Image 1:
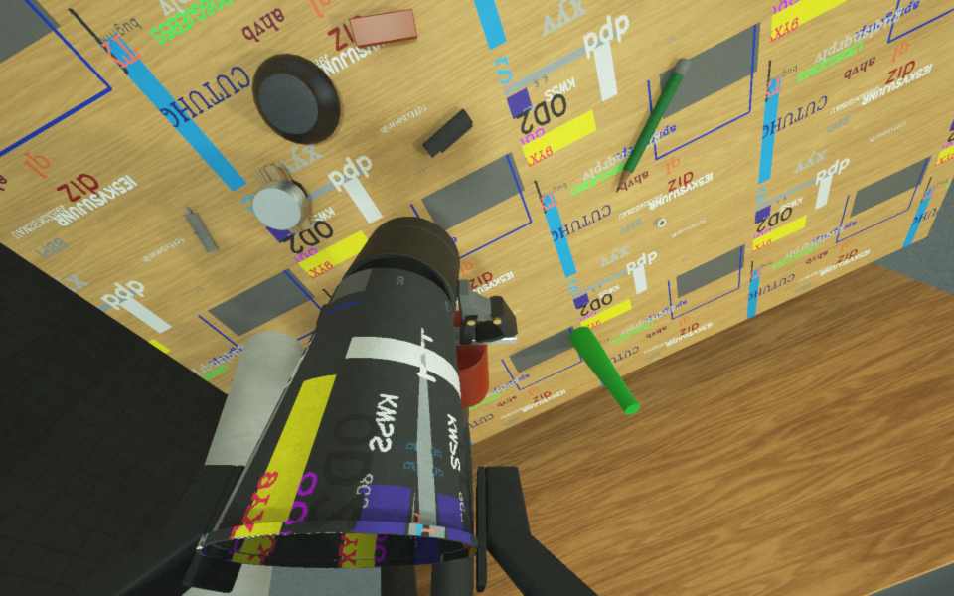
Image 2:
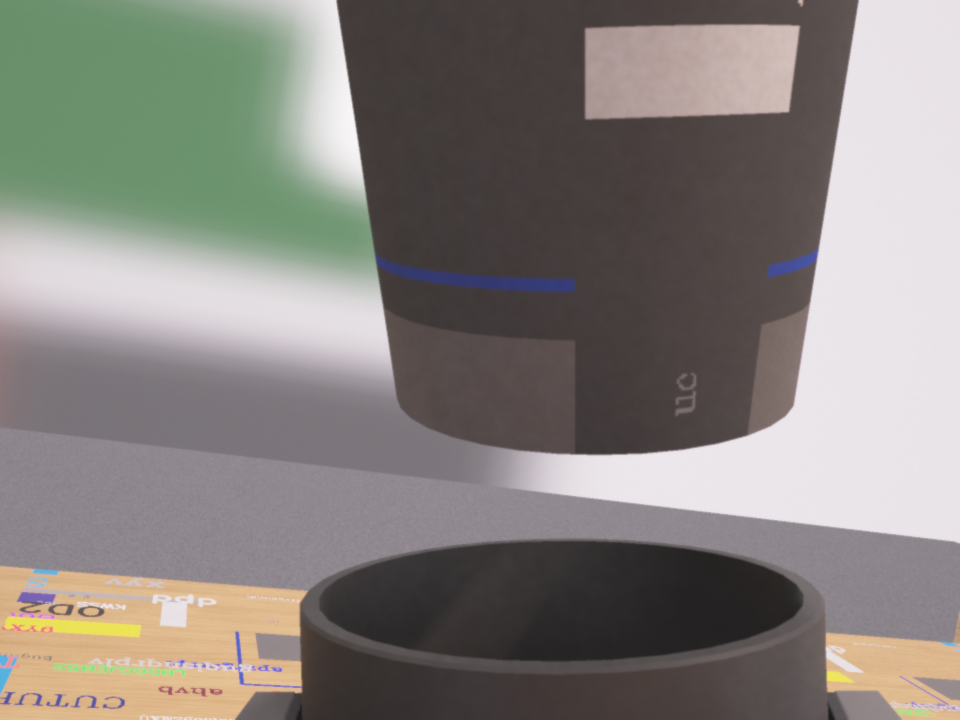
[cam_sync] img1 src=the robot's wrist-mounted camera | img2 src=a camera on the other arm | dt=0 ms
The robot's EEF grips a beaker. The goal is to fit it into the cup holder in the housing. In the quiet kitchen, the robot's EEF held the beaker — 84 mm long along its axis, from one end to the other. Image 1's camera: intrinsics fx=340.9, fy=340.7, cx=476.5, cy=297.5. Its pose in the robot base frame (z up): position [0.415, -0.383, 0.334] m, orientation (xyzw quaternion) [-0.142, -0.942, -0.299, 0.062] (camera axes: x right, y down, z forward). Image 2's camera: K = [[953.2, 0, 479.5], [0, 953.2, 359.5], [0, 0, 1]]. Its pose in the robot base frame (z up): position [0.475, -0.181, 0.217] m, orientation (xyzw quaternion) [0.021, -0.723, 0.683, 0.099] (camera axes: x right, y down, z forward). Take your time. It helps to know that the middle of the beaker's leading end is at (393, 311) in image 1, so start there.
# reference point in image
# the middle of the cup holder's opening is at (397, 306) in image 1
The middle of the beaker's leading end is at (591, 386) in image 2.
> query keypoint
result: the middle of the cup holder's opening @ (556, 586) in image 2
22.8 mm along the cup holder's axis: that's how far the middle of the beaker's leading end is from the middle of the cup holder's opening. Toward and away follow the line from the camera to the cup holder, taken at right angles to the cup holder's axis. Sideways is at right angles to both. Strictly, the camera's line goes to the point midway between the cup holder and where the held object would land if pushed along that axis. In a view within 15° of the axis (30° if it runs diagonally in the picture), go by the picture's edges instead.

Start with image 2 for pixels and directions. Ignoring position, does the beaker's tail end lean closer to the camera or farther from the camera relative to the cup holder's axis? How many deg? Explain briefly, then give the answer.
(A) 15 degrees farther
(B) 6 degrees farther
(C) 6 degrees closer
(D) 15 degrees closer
If it were straight, the beaker would be seen about 88° from end-on
It's seen about 73° from end-on
Its tail end leans 88 - 73 = 15° closer to the camera, so its tip points farther from the camera
=> D

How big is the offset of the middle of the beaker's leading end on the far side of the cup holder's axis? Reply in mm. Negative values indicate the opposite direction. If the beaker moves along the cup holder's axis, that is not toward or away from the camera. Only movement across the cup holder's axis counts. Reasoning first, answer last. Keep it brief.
Image 2: tip at (591, 386), cup holder at (556, 586)
Image 1: tip at (393, 311), cup holder at (397, 306)
Let g be the gap along the axis, d the offset away from image 2's camera, and s the offset to the right in image 2
s ≈ 5.0 mm
In image 2 it looks 25.2 mm out along the axis: 0.97 g + 0.23 d - 0.01 s = 25.2
In image 1 it looks 2.4 mm out along the axis: 0.59 g - 0.73 d - 0.33 s = 2.4
Solving: g = 22.9 mm, d = 13.0 mm
=> +13.0

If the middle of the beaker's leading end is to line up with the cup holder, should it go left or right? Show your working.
Tip at (591, 386), cup holder at (556, 586)
Gap along the axis ≈ 22.8 mm
Pushed straight in, it lands at (596, 562)
Its miss has a component of 40.4 px right
Scale that way ≈ 8.14 px/mm
Offset = 40.4 / 8.14 = 5.0 mm
=> Left

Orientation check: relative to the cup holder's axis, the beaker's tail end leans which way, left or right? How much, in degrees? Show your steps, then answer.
Tip at (591, 386)
30 mm back along its center line: (591, 150)
If it were straight, that would be at (584, 155)
The difference has a component of 5.1 px right
At about 8.0 px/mm, that's 5.1 / 8.0 = 0.6 mm
Its tail end leans asin(0.6 / 30) = 1° that way, so its tip points left
=> Right, 1 degree
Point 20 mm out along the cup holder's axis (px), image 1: (389, 331)
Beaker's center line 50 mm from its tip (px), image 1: (373, 426)
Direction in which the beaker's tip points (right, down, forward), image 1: [-0.03, -0.74, 0.68]
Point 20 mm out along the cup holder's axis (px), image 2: (551, 415)
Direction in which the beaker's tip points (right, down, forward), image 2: [0.03, 0.97, 0.26]
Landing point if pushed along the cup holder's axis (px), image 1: (403, 284)
